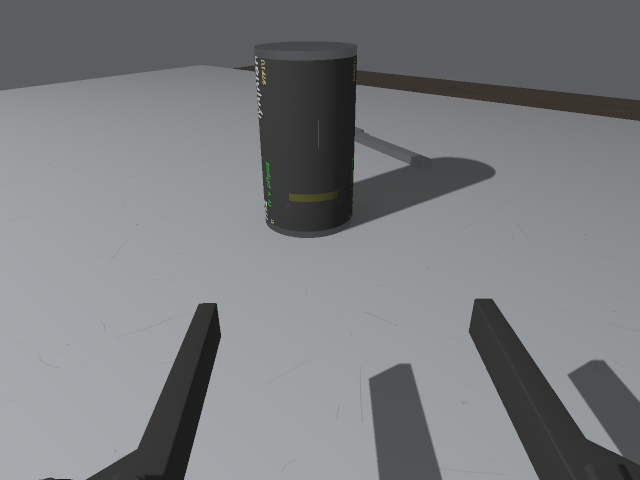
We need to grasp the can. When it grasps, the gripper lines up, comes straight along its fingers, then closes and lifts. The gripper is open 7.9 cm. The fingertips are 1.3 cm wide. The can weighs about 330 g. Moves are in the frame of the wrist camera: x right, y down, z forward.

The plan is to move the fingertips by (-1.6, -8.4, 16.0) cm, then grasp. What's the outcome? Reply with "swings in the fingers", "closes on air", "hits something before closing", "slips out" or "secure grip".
slips out

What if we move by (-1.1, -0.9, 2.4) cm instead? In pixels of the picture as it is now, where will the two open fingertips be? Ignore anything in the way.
(204, 284) and (420, 281)

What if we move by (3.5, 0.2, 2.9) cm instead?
(328, 312) and (538, 308)
